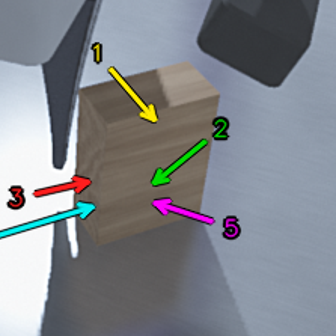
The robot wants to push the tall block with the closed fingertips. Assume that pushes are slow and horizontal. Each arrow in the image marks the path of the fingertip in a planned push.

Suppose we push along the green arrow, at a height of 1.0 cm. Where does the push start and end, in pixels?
From (204, 141) to (154, 182)

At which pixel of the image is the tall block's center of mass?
(142, 153)

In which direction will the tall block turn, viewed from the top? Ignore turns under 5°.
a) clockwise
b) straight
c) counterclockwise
b
